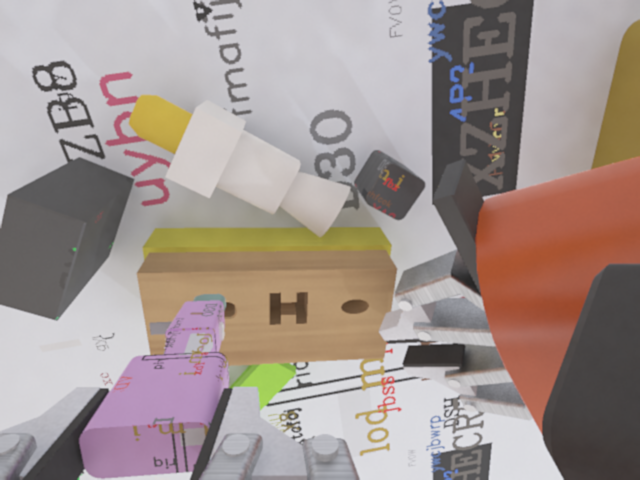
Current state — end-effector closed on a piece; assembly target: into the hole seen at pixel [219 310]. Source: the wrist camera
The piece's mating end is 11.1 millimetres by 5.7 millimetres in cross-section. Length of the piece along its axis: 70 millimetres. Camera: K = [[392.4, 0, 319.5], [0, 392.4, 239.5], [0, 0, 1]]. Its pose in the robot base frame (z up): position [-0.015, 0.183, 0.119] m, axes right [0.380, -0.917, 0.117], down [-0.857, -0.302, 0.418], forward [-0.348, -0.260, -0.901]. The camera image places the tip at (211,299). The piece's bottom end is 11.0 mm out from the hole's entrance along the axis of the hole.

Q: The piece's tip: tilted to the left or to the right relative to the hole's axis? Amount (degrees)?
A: Right, 3.8 deg

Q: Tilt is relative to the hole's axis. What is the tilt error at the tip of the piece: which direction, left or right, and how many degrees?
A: Right, 3.8°

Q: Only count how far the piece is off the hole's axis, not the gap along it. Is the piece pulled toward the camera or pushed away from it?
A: pulled

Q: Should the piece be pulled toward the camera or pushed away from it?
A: pushed

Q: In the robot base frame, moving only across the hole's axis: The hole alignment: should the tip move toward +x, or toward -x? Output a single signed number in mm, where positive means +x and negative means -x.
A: -11.6

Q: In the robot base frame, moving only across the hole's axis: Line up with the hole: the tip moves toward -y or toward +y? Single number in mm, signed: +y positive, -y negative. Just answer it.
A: -5.1

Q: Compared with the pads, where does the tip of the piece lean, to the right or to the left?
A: Left

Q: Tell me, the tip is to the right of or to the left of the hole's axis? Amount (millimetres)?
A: Left, 3.8 mm

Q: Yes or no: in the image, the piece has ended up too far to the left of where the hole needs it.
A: Yes

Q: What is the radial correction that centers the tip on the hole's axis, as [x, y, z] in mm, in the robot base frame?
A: [-11.6, -5.1, 0.0]

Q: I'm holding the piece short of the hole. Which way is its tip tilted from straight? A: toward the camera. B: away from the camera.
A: B

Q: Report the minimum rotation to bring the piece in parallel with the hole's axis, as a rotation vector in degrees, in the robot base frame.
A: [5, -8, 0]

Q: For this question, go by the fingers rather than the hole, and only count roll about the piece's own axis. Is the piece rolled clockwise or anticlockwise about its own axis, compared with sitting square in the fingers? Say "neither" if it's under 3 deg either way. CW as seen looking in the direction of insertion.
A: neither

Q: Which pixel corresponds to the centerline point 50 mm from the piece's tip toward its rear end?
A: (175,384)

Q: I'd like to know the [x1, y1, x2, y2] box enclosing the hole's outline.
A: [202, 303, 235, 318]

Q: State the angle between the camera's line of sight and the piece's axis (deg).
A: 25.8 deg

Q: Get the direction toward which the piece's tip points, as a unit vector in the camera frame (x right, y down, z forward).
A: [-0.09, -0.27, 0.96]

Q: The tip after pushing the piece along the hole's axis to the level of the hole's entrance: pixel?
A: (215,283)

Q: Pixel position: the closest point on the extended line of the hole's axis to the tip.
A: (215,327)
